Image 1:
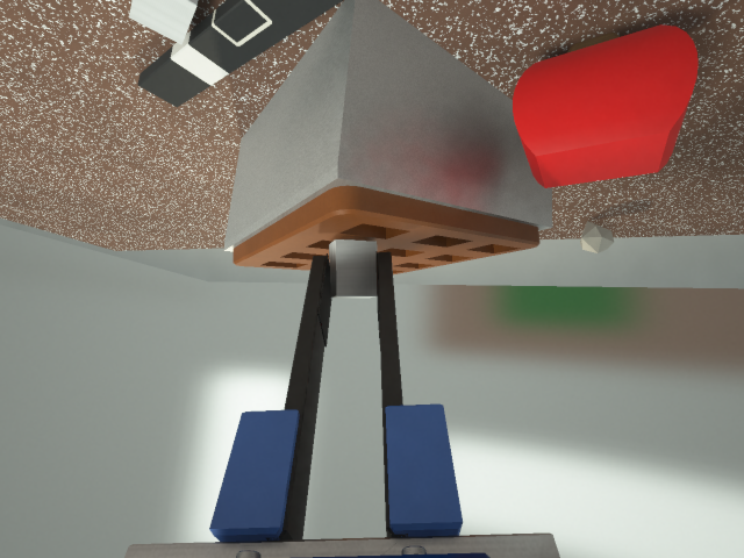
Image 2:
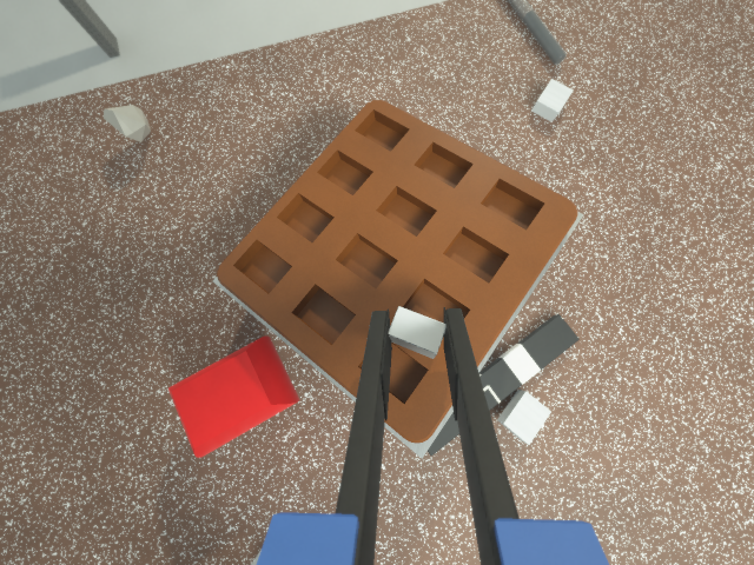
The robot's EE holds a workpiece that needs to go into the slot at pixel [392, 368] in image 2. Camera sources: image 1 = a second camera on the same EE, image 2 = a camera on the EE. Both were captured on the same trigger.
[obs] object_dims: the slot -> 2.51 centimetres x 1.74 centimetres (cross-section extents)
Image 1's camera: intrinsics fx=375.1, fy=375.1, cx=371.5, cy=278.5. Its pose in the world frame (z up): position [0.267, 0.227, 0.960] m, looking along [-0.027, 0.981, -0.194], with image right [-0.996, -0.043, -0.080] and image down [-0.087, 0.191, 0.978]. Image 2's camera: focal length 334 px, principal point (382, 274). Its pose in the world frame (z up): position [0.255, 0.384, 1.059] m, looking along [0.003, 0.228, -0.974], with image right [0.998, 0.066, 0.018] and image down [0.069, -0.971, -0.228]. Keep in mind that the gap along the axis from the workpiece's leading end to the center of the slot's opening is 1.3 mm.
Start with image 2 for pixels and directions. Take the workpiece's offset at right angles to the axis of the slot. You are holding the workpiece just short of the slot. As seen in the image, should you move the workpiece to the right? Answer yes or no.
No
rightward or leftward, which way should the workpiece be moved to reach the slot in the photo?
leftward
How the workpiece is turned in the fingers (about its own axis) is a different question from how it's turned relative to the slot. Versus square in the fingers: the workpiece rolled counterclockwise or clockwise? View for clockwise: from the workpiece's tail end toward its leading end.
clockwise
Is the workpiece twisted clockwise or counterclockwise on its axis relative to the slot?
counterclockwise
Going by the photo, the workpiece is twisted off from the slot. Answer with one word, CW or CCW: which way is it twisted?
CCW
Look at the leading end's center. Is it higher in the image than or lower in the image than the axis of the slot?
higher
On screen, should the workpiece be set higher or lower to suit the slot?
lower
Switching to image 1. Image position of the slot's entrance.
(375, 232)
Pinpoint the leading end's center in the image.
(352, 242)
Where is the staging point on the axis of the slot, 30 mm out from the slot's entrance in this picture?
(377, 303)
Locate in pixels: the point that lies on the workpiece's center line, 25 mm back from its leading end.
(354, 297)
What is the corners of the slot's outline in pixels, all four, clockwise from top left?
(339, 233), (362, 223), (411, 231), (386, 239)
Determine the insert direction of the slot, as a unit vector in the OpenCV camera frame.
[-0.03, -0.99, 0.12]
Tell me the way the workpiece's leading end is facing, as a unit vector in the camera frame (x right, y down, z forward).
[-0.03, -0.99, 0.12]
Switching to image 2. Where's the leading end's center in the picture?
(416, 338)
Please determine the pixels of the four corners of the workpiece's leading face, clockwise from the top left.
(401, 318), (442, 334), (433, 359), (391, 342)
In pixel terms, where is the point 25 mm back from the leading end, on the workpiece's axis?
(417, 329)
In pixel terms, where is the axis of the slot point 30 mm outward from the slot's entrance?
(387, 364)
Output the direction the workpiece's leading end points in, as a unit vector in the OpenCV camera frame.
[0.09, 0.31, 0.95]
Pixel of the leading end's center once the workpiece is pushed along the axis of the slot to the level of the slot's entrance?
(416, 338)
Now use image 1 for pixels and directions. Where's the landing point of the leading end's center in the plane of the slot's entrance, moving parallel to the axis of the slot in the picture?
(352, 239)
